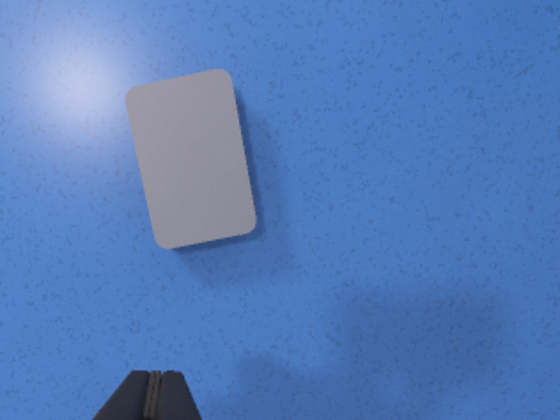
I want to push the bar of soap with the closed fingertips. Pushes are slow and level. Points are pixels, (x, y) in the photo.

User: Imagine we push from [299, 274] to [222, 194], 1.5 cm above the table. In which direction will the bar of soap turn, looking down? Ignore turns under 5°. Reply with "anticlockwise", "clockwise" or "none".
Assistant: none
